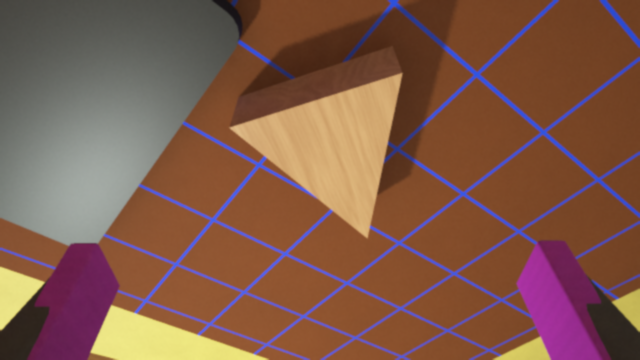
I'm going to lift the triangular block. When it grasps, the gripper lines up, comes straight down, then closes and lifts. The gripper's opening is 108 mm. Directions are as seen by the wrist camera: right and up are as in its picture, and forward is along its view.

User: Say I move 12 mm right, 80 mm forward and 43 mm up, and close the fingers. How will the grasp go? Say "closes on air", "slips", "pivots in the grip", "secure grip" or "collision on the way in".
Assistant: secure grip
